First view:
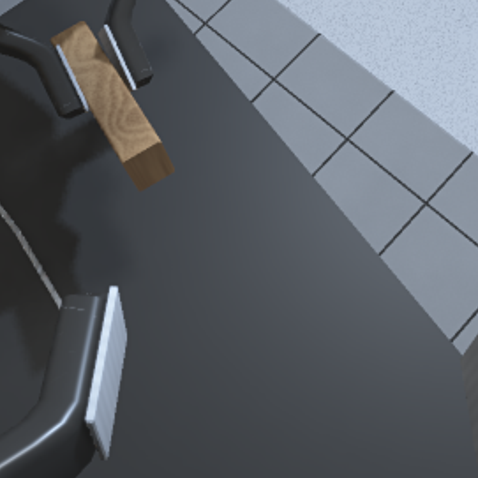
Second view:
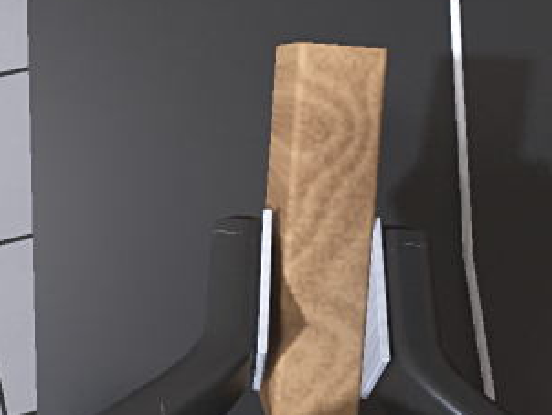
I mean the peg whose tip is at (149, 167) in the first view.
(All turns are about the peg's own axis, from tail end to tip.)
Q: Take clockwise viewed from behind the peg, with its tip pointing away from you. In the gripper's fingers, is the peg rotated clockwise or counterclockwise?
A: clockwise
